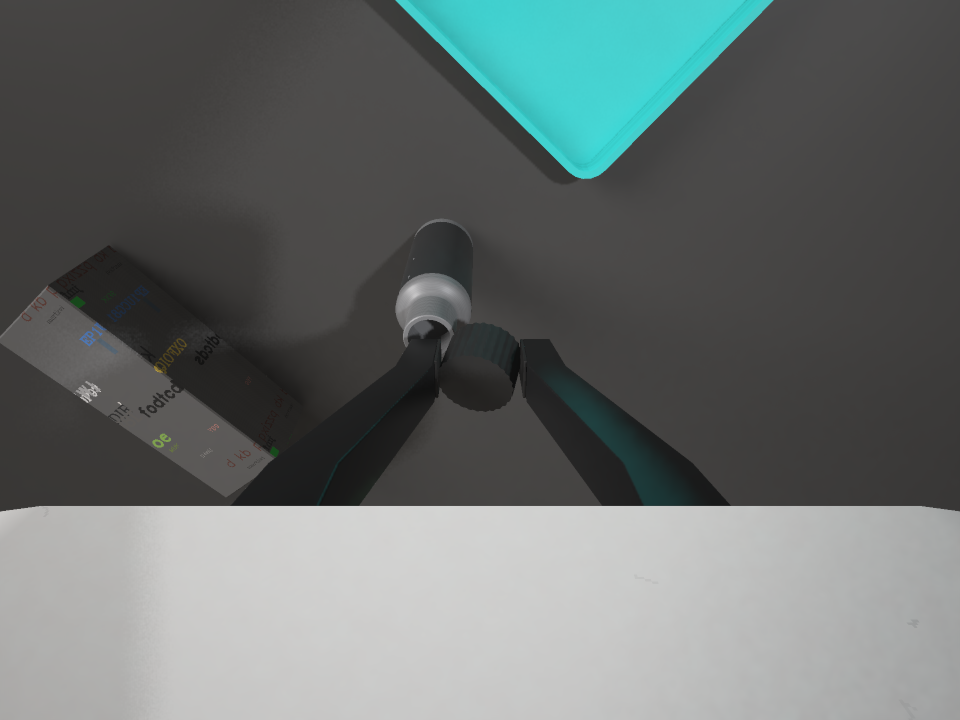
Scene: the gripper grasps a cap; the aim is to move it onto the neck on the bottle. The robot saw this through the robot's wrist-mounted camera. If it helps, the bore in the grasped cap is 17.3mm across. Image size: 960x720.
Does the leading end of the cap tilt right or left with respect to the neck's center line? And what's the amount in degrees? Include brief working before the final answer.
Leading end at [485, 351]
10 mm back along its center line: [478, 375]
If it were straight, that would be at [486, 370]
The difference has a component of 7.7 px left
At about 3.61 px/mm, that's 7.7 / 3.61 = 2.1 mm
Its back end leans asin(2.1 / 10) = 12° that way, so its leading end points right
So: right, 12°
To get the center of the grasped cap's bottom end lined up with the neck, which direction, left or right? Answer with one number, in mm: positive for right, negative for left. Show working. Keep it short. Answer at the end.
Leading end at [485, 351], neck at [429, 338]
Gap along the axis ≈ 4.4 mm
Pushed straight on, it lands at [485, 343]
Its miss has a component of 56.7 px right
Scale that way ≈ 3.37 px/mm
Offset = 56.7 / 3.37 = 16.8 mm
So: -16.8
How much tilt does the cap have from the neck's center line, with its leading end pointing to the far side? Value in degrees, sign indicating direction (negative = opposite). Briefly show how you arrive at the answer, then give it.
Leading end at [485, 351]
10 mm back along its center line: [478, 375]
If it were straight, that would be at [486, 370]
The difference has a component of 5.7 px to the far side
At about 2.99 px/mm, that's 5.7 / 2.99 = 1.9 mm
Its back end leans asin(1.9 / 10) = 11° that way, so its leading end points to the near side
So: -11
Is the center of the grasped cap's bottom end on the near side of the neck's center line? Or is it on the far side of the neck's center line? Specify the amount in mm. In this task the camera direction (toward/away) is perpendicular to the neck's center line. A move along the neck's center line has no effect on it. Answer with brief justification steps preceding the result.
Leading end at [485, 351], neck at [429, 338]
Gap along the axis ≈ 4.4 mm
Pushed straight on, it lands at [485, 343]
Its miss has a component of 1.2 px to the far side
Scale that way ≈ 2.89 px/mm
Offset = 1.2 / 2.89 = 0.4 mm
So: far side, 0.4 mm
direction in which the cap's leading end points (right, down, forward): [0.23, -0.67, 0.71]
